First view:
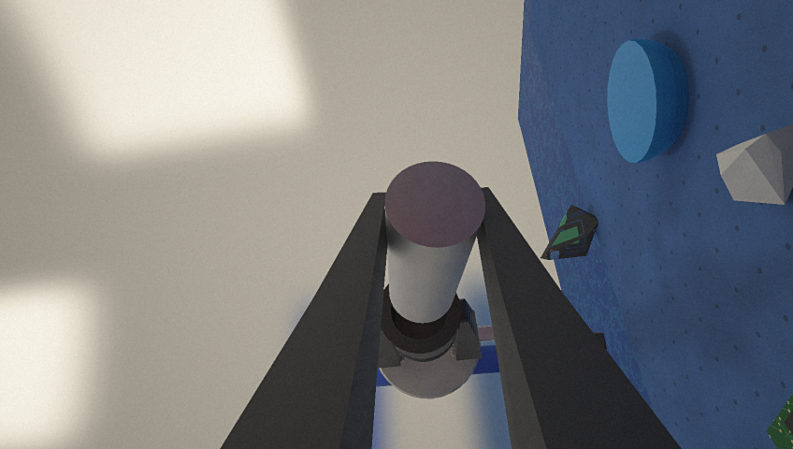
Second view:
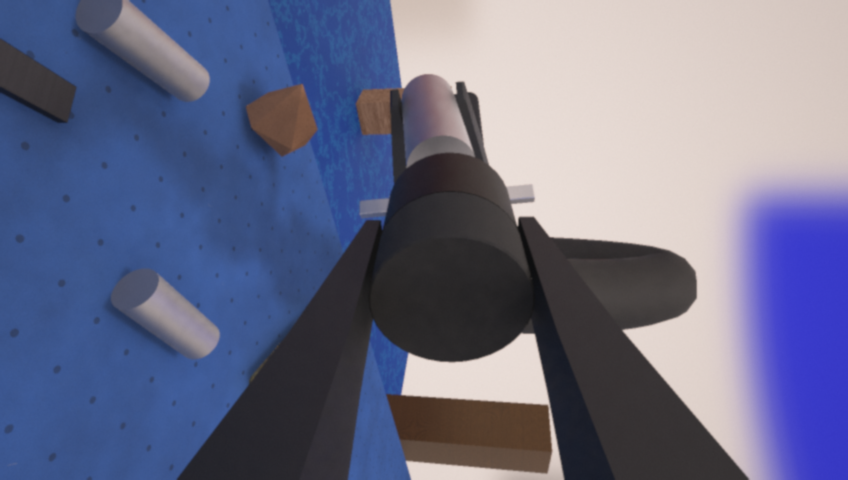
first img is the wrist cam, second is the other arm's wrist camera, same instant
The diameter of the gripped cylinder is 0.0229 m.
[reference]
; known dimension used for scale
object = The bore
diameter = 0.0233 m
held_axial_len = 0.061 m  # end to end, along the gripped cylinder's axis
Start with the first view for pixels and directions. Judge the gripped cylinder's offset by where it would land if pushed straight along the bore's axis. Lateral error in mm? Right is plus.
2 mm

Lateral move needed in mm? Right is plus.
-2 mm

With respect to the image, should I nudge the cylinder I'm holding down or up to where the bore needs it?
down

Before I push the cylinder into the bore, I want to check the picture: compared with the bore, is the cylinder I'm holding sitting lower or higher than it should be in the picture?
higher

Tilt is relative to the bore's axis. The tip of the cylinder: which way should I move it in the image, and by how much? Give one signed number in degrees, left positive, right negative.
-5°

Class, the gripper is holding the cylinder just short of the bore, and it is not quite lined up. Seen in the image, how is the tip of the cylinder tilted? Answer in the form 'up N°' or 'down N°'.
down 6°

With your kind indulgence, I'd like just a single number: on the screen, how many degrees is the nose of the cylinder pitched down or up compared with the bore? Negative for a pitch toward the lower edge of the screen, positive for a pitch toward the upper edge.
-6°
